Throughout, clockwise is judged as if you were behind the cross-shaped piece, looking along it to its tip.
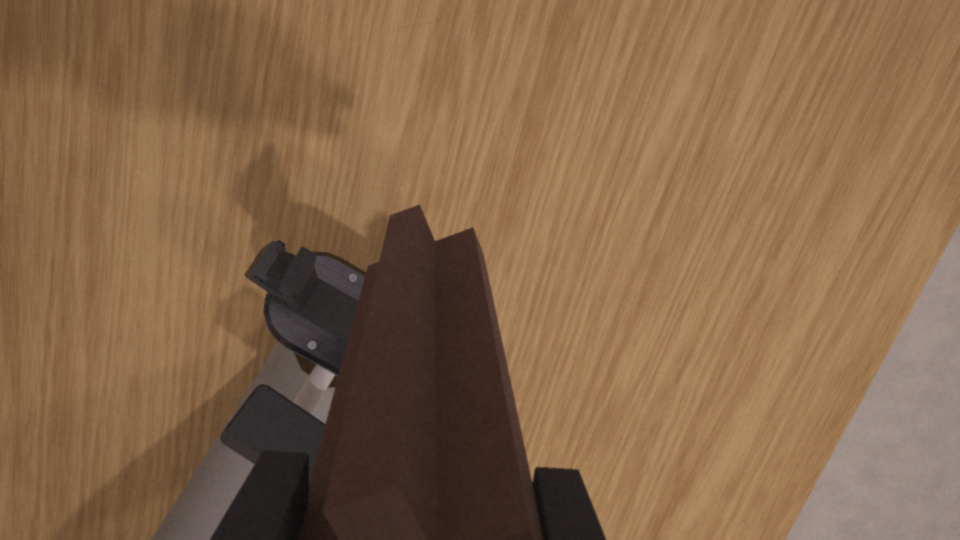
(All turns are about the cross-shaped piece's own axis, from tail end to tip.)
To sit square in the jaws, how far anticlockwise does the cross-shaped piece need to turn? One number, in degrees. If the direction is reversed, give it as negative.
-25

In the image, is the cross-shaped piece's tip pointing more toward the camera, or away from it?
Away

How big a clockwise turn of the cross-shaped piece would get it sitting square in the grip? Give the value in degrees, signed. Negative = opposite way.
25
